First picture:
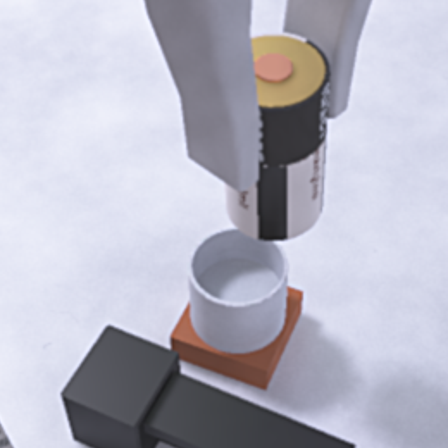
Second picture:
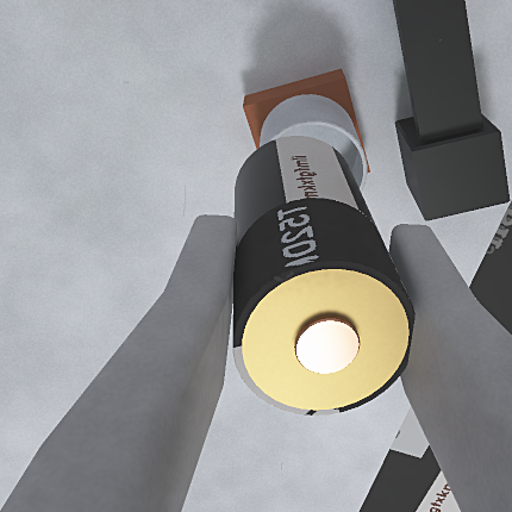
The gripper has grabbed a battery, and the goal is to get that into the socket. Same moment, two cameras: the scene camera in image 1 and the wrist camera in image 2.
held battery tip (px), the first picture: (274, 203)
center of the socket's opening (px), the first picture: (238, 264)
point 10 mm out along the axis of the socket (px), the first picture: (238, 247)
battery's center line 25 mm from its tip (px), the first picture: (273, 153)
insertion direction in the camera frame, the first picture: [-0.02, 0.64, 0.77]
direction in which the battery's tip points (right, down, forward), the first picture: [0.02, 0.60, 0.80]
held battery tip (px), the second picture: (294, 191)
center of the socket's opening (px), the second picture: (312, 172)
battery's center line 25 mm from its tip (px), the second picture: (304, 237)
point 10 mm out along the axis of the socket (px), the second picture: (314, 185)
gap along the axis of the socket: 34.2 mm
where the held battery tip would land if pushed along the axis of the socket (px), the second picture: (291, 146)
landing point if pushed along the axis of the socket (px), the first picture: (271, 265)
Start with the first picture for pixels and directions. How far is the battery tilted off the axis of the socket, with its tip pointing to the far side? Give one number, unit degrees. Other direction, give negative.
2.9
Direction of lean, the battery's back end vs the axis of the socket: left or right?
left
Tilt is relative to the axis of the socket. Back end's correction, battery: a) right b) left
a
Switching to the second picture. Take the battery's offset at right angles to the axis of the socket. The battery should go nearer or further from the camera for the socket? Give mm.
Further, 10.4 mm.
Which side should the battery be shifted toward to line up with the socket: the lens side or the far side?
the far side
